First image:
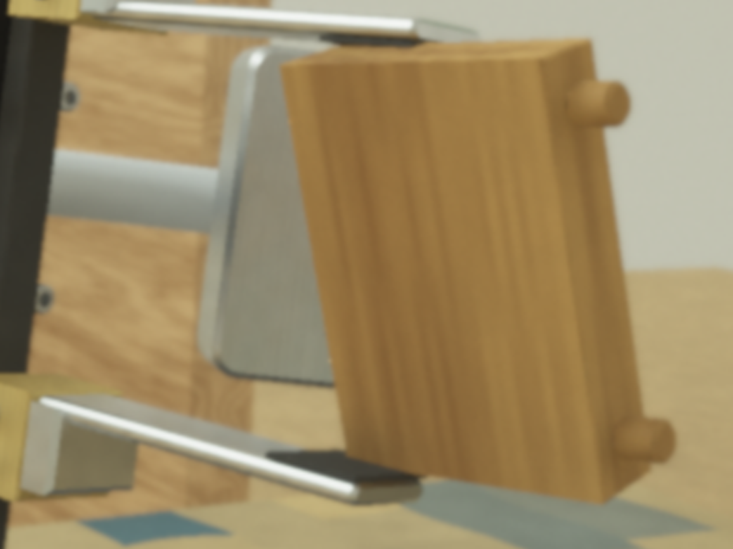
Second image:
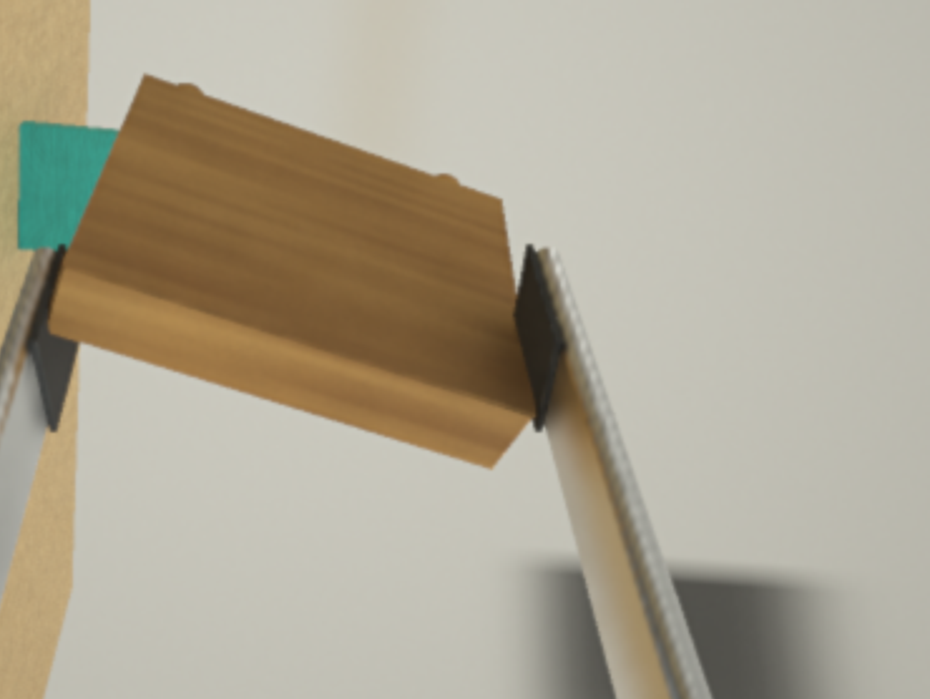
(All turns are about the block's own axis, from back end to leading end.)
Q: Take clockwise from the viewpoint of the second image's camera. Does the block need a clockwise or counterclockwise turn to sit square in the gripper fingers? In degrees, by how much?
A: counterclockwise, 20 degrees
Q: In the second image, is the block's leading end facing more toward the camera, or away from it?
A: away
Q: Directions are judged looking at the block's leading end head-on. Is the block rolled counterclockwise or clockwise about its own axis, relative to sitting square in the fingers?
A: counterclockwise
